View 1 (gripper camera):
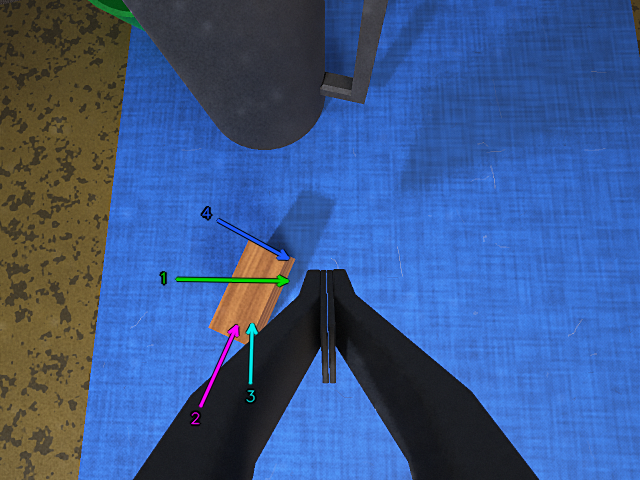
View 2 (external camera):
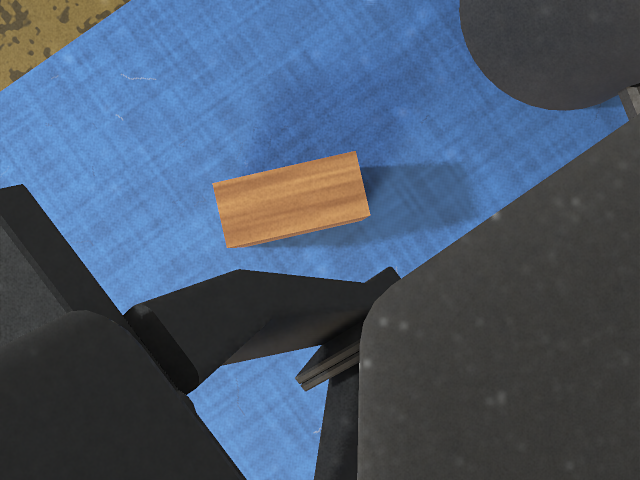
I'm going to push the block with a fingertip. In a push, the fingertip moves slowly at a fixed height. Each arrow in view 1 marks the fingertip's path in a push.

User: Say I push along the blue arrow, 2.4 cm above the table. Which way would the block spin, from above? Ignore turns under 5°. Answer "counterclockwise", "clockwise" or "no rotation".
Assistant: clockwise

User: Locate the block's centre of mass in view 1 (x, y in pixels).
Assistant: (257, 288)
